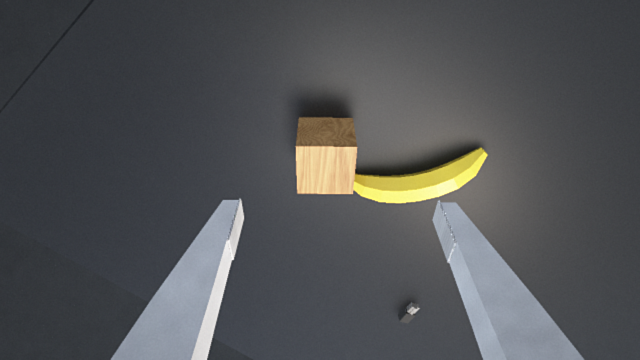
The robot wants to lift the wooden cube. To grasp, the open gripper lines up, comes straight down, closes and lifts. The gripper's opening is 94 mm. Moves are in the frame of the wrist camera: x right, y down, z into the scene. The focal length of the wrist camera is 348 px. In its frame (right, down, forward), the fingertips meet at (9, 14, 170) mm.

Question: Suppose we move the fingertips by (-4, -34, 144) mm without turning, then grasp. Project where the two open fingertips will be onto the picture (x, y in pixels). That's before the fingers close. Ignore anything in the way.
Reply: (273, 157) and (377, 158)

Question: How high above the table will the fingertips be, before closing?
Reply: 29 mm

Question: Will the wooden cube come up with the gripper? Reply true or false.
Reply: true

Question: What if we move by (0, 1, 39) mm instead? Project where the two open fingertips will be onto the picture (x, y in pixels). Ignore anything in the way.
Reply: (257, 204) and (413, 206)

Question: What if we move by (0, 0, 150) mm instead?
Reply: (278, 194) and (381, 196)

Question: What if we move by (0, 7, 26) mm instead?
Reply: (252, 216) and (419, 218)

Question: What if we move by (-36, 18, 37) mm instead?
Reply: (196, 233) and (354, 234)

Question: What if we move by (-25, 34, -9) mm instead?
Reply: (185, 284) and (387, 286)

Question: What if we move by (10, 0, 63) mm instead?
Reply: (278, 200) and (419, 202)

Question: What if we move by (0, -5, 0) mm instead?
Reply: (242, 197) and (435, 199)

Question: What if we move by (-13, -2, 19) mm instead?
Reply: (225, 201) and (399, 203)
